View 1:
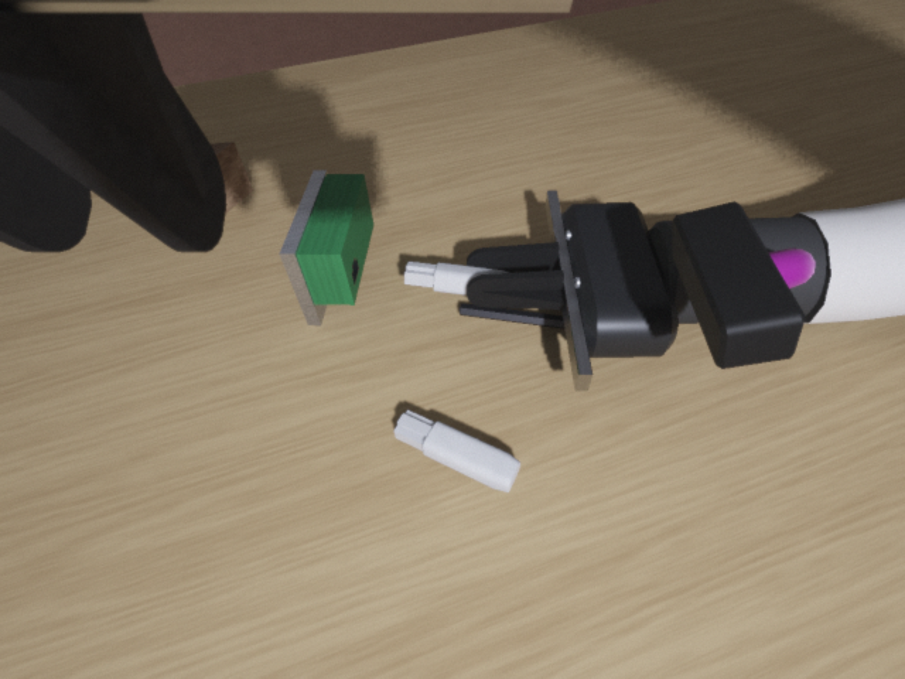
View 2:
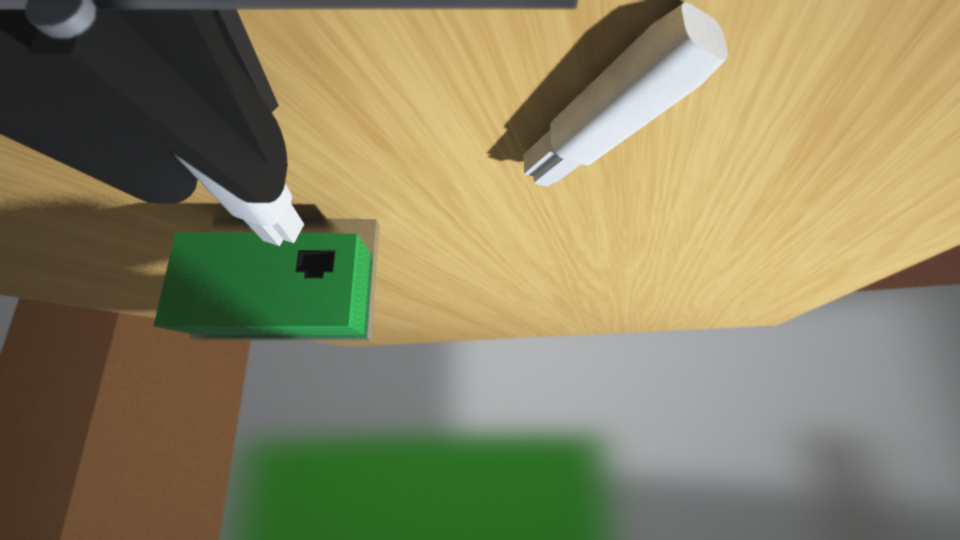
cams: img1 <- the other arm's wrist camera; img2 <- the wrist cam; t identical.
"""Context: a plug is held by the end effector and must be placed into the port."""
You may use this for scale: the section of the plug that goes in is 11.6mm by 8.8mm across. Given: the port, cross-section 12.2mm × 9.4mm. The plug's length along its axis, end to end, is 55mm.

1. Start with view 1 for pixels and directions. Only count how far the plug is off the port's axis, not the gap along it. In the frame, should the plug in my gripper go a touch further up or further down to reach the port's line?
up
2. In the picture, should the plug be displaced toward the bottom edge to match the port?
No
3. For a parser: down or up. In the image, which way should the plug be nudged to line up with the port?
up
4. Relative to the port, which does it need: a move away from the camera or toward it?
toward
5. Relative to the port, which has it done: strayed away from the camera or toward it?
away
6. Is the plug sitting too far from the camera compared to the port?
Yes
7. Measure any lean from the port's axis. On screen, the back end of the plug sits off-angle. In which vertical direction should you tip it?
Up
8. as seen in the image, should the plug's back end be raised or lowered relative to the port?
it should be raised.
